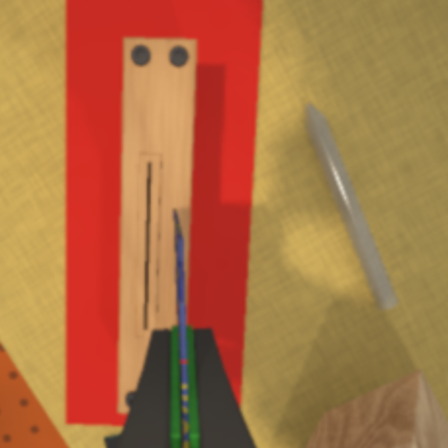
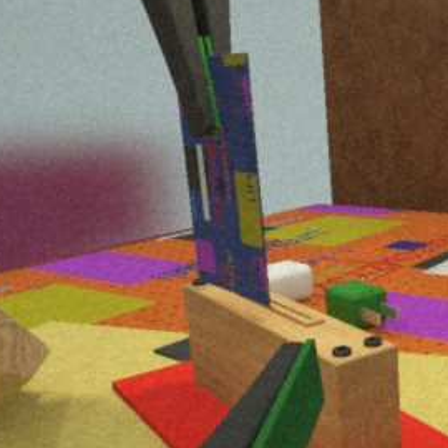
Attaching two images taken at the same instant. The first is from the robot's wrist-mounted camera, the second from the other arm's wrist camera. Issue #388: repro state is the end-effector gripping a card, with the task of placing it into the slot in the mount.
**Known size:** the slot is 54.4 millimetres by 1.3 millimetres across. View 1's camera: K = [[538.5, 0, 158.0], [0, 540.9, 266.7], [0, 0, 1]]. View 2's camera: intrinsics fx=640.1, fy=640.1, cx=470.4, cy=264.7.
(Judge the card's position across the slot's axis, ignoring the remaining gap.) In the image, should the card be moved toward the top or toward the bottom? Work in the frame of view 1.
Top

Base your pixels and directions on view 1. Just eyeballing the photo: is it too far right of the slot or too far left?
It's too far right.

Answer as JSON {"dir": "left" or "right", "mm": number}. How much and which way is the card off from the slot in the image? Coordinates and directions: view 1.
{"dir": "right", "mm": 9.6}

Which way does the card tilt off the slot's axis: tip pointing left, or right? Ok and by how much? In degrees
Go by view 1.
0°

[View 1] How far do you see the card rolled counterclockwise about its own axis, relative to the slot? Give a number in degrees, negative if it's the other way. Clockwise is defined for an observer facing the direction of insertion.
4

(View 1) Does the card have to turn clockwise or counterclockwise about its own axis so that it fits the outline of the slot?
Clockwise
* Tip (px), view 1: (177, 293)
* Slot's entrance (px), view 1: (147, 248)
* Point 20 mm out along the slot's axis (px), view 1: (144, 257)
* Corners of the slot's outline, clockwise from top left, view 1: (147, 165), (151, 165), (147, 327), (143, 327)
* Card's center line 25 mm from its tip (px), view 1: (178, 312)
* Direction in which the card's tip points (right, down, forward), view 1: [0.02, -0.16, 0.99]
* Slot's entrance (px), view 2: (274, 302)
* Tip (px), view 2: (232, 292)
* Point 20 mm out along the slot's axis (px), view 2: (269, 251)
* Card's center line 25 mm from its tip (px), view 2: (225, 228)
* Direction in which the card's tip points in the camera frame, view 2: [0.01, 0.97, 0.25]
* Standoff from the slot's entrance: 3.2 mm
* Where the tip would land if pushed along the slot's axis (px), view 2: (233, 300)
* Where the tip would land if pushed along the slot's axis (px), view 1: (177, 290)
